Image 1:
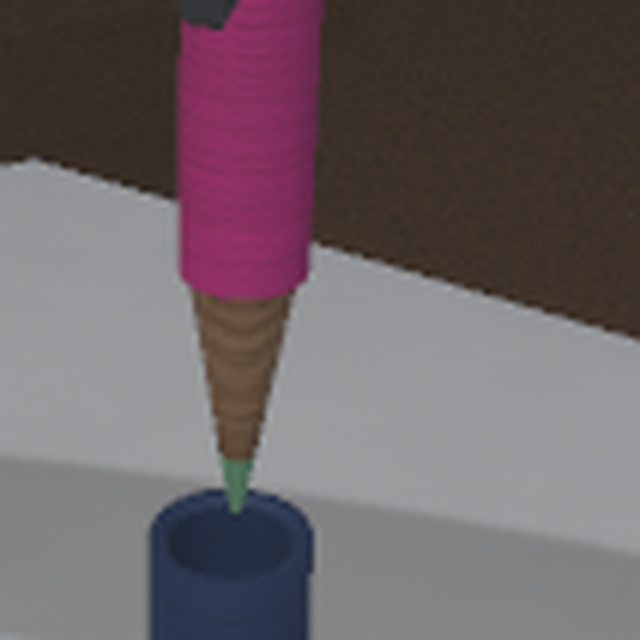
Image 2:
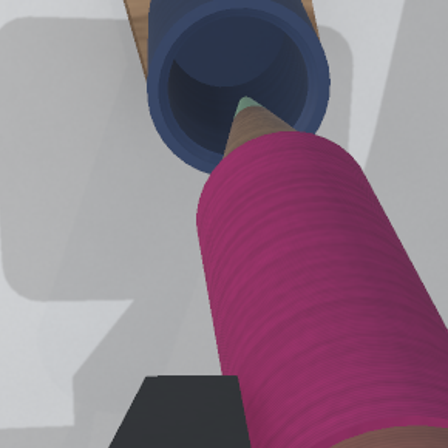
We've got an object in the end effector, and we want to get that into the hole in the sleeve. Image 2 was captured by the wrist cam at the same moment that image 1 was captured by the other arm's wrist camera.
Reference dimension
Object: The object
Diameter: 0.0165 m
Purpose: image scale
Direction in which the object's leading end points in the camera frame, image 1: [0.01, 0.79, 0.61]
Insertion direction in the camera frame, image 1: [0.02, 0.77, 0.64]
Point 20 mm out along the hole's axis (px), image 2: (249, 144)
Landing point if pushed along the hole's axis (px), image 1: (235, 532)
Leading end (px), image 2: (245, 103)
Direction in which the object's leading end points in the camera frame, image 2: [-0.04, -0.52, 0.86]
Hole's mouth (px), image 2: (238, 90)
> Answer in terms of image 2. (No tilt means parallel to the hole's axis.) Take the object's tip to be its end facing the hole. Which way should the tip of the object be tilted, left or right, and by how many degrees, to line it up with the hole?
Right, 2.1 degrees
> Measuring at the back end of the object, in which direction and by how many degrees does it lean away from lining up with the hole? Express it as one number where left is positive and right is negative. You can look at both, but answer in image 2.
-2.1°
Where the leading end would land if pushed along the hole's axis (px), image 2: (243, 94)
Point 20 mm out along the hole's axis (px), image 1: (233, 408)
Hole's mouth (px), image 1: (231, 535)
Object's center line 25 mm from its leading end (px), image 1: (240, 343)
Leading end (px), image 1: (235, 508)
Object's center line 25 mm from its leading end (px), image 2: (270, 177)
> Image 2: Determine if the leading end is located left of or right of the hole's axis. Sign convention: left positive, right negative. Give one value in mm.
-0.5
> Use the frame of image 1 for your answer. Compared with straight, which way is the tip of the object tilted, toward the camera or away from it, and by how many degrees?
Toward the camera, 2.0°
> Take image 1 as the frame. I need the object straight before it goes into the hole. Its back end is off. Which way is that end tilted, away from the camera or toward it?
Away from the camera.
